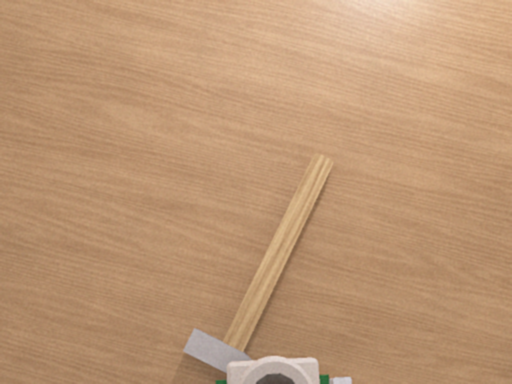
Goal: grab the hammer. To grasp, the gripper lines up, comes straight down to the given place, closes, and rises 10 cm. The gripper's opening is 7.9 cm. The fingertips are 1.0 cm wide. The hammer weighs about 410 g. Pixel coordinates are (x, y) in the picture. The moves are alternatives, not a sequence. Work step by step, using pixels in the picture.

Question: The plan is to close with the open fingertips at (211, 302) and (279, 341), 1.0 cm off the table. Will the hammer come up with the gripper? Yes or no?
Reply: Way in: clear.
The fingers overlap it by 0.8 cm from their tips.
Width at the pads: 2.2 cm
Once gripped, the pads press on it head-on.
Weight: about 410 g
Center of mass: (231, 342), 2.4 cm horizontally from the middle of where it's gripped
The pads can hold that.
Answer: Yes

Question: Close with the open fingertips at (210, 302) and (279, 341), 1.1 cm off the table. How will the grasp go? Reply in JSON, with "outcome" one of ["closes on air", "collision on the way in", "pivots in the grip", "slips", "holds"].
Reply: Way in: clear.
The fingers overlap it by 0.7 cm from their tips.
Width at the pads: 2.2 cm
Once gripped, the pads press on it head-on.
Weight: about 410 g
Center of mass: (231, 342), 2.5 cm horizontally from the middle of where it's gripped
The pads can hold that.
Answer: {"outcome": "holds"}
